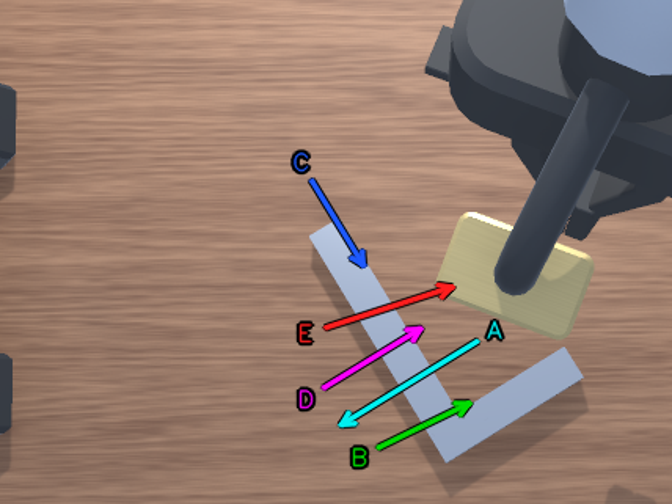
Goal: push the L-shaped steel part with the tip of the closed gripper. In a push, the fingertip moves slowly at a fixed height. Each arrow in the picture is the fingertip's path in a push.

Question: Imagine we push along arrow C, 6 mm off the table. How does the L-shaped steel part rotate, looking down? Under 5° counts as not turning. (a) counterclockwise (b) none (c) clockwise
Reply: b
